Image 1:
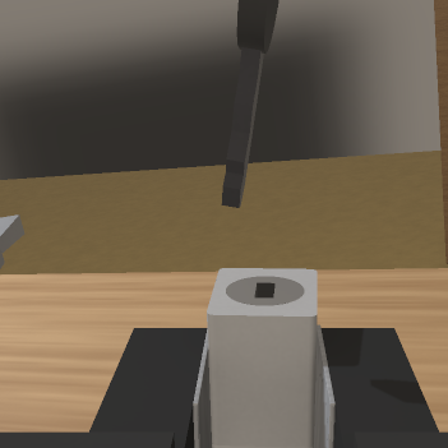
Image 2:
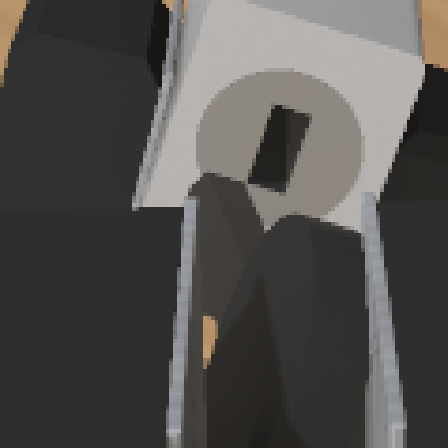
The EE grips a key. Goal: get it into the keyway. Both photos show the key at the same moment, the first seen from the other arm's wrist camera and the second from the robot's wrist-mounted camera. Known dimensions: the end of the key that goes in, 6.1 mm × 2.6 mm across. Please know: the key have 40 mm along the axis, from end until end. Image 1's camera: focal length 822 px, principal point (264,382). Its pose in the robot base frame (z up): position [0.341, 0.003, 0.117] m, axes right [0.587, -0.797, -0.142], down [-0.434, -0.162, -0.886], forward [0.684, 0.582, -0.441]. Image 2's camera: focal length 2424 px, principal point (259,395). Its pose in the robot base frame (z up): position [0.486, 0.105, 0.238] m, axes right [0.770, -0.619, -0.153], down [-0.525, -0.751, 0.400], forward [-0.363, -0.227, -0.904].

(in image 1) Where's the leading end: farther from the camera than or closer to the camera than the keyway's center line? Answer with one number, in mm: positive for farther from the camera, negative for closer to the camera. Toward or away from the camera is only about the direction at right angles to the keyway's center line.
+0.2

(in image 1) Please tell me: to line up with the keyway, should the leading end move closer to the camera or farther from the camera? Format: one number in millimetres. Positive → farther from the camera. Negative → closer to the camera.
-0.2

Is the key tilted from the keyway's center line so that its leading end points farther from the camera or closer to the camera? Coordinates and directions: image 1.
closer

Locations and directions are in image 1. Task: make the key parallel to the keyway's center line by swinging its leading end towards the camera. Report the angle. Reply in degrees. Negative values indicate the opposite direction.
-5.4

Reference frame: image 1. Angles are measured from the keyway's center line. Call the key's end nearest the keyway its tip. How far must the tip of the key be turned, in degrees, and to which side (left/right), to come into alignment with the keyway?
9.3 degrees, right

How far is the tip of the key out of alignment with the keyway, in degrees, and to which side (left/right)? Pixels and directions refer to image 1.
9.3 degrees, left

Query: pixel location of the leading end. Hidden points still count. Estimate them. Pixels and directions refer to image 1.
(231,205)

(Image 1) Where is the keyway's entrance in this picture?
(265,290)

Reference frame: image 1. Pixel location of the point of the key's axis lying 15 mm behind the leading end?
(246,98)

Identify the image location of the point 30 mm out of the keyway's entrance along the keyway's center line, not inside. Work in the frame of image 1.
(264,84)

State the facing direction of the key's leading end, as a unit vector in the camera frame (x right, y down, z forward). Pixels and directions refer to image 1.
[-0.16, 0.91, 0.38]

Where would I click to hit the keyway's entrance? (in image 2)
(279,149)

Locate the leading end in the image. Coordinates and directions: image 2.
(204,203)

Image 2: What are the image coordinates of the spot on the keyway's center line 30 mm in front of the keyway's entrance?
(269,333)

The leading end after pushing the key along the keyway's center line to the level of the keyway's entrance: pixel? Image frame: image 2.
(213,131)

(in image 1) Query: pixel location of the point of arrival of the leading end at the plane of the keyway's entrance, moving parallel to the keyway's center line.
(233,290)
